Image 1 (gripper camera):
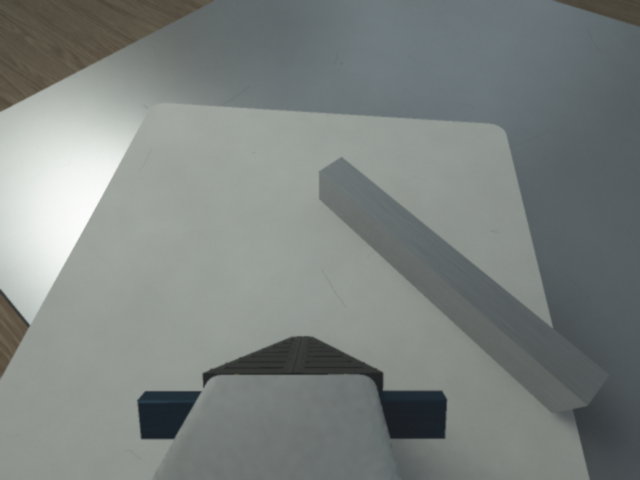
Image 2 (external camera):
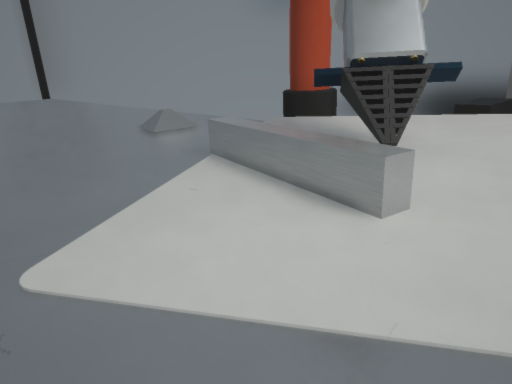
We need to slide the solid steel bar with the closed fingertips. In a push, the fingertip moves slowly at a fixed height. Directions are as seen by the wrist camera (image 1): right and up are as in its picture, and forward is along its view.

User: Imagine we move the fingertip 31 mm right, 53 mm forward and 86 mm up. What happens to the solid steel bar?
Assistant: It slides, and turns clockwise by about 15° (seen from above).

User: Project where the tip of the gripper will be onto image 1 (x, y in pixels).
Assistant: (356, 178)

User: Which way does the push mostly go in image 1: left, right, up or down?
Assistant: up

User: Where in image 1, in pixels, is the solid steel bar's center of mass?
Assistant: (432, 267)

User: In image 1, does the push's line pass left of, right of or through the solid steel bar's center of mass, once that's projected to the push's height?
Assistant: Left of it
